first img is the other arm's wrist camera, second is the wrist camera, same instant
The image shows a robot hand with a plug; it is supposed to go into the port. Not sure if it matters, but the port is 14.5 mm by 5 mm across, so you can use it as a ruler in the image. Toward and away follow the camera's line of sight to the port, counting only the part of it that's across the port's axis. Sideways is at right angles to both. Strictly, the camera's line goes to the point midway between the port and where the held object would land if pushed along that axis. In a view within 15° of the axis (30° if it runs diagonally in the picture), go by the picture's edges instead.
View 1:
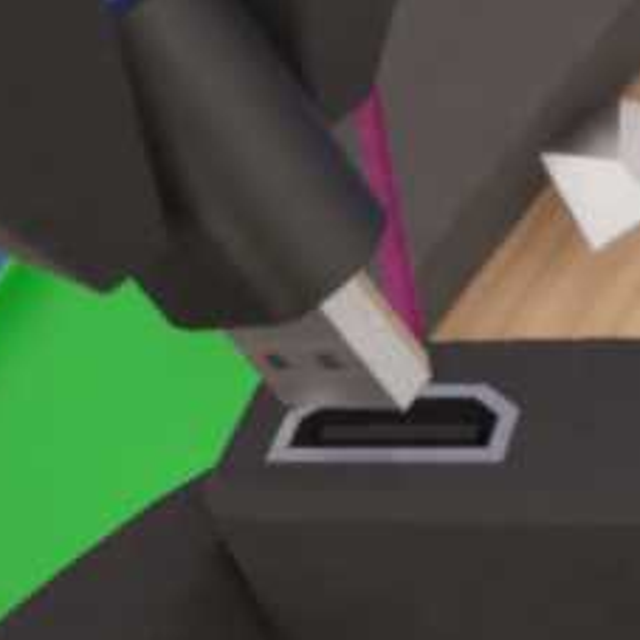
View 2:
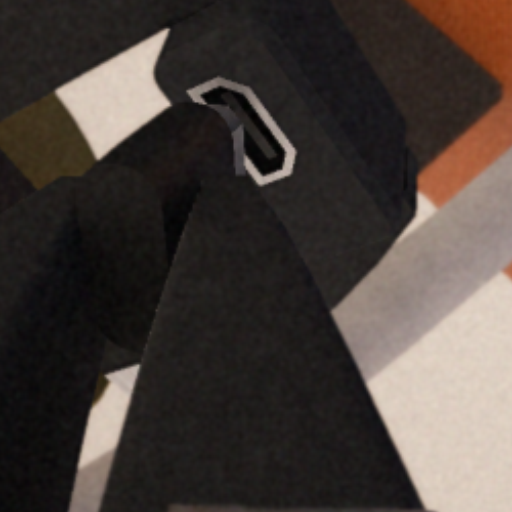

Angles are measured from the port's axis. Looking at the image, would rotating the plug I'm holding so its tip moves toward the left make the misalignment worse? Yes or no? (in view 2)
No
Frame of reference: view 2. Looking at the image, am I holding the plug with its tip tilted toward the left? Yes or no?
No
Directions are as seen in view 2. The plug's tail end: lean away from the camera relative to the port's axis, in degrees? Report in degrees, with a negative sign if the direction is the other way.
-16
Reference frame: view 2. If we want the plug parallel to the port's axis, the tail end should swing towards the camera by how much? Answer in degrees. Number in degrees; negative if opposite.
-16
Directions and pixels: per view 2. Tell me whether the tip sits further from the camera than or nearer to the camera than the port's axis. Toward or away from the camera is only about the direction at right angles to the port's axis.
further
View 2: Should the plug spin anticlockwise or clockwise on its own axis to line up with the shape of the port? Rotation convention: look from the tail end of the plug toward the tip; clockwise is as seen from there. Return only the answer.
anticlockwise
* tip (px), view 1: [364, 384]
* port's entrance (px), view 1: [395, 422]
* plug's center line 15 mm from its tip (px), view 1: [217, 200]
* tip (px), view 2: [228, 160]
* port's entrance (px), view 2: [248, 130]
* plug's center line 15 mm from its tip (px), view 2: [177, 210]
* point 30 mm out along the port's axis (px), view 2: [204, 317]
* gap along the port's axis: 4.9 mm
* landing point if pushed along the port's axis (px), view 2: [235, 134]
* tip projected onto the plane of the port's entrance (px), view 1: [385, 442]
